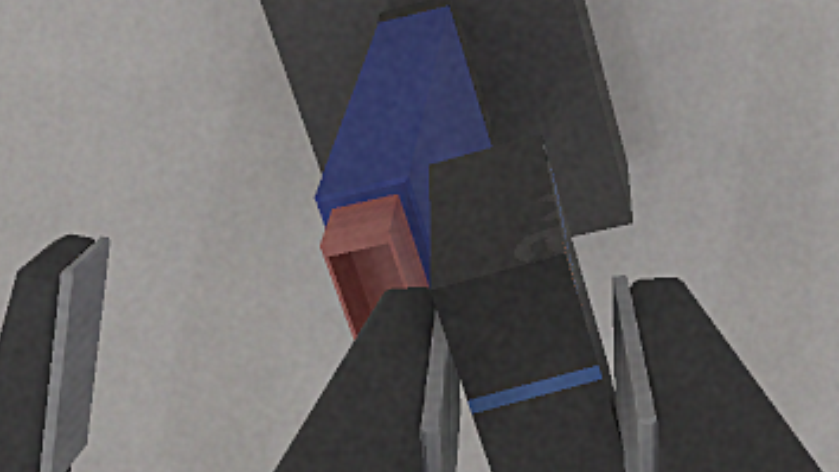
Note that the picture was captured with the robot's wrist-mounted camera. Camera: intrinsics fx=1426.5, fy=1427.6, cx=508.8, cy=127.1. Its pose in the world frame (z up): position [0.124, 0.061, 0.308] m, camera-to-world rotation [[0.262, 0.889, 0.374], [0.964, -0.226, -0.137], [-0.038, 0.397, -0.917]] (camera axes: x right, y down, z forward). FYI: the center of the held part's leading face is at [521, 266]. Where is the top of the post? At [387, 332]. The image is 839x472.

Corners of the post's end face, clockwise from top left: [319, 246], [389, 230], [451, 413], [385, 427]
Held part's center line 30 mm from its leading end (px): [539, 395]
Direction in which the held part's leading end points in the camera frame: [-0.05, -0.36, 0.93]
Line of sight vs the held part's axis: 27°
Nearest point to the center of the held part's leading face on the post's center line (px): [383, 348]
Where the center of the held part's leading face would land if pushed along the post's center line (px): [522, 250]
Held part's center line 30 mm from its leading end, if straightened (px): [513, 405]
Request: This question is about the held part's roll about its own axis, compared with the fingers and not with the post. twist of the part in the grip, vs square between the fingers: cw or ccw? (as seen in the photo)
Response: ccw
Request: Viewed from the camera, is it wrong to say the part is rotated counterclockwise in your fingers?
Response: No
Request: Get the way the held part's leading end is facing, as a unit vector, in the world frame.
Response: [0.01, -0.10, -1.00]
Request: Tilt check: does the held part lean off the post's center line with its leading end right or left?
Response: Left
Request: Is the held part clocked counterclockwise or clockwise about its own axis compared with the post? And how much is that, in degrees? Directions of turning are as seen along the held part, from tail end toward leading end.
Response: 0°
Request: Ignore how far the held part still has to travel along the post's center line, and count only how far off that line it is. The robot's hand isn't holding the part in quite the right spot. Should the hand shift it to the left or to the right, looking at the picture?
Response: It should shift it to the left.
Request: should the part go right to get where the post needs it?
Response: no
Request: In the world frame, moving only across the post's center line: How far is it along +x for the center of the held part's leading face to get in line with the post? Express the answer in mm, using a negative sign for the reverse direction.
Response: 7
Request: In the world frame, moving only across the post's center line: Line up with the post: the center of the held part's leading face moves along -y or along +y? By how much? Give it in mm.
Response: -y, 20 mm
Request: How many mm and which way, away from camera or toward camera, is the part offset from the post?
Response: 15 mm toward the camera.
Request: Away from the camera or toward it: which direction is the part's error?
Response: Toward the camera.
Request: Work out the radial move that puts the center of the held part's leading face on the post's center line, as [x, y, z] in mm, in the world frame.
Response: [7.3, -20.3, 0.0]
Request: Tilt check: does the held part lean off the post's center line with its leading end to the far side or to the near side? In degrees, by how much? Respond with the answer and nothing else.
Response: Far side, 3°
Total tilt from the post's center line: 6°
